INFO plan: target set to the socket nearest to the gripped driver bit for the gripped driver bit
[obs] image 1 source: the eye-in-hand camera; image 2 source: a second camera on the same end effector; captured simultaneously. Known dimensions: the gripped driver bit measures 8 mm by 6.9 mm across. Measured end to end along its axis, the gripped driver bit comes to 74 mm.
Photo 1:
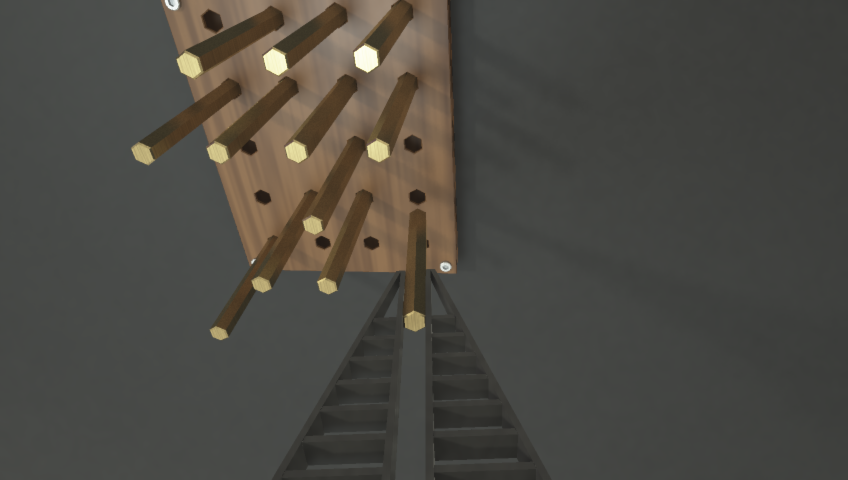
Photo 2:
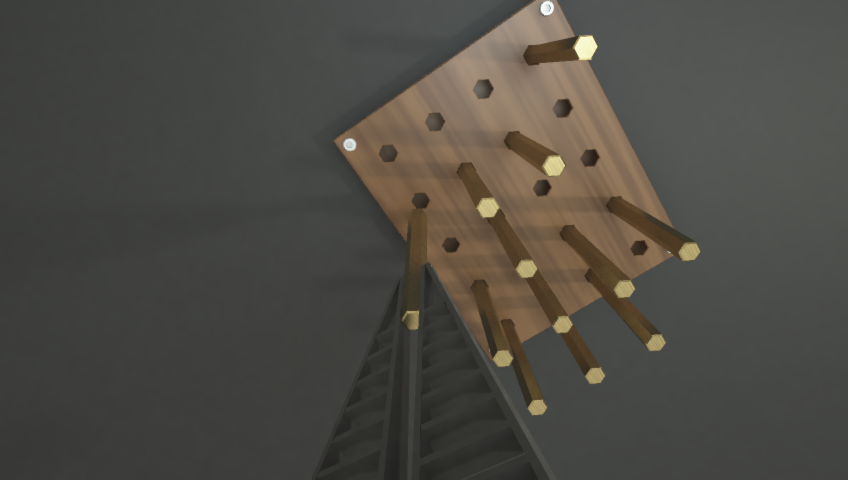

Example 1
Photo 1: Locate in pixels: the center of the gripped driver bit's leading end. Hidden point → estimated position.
(418,216)
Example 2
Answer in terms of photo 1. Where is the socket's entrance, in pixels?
(417,197)
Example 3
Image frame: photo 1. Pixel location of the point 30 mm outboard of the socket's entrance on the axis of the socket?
(408,234)
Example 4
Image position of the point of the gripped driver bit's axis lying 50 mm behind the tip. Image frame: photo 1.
(416,278)
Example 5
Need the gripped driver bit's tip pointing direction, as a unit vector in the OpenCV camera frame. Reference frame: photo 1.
[0.00, -0.47, 0.88]
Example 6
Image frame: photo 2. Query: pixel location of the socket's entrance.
(420,201)
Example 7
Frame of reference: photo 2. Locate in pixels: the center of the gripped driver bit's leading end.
(417,215)
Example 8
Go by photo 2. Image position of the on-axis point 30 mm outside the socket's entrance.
(422,219)
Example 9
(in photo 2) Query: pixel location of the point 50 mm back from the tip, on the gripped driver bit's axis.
(415,277)
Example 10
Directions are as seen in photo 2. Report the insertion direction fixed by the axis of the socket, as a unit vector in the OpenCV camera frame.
[-0.03, -0.32, 0.95]
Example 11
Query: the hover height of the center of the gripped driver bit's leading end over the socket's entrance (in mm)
17 mm
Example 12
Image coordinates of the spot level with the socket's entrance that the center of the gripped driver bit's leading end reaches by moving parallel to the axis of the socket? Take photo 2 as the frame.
(417,205)
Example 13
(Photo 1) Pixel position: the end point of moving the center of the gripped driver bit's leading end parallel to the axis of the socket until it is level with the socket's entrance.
(422,196)
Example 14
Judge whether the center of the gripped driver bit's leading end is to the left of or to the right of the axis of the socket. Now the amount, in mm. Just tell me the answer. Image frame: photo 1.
right, 2 mm
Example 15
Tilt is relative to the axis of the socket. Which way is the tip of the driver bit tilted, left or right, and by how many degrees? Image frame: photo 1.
Left, 5 degrees
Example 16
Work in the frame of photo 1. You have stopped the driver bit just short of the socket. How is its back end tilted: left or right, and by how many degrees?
Right, 5°
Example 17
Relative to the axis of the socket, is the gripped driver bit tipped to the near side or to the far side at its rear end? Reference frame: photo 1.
near side
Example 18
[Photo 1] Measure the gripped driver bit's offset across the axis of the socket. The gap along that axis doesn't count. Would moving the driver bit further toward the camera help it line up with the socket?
No
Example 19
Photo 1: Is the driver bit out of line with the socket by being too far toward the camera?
Yes
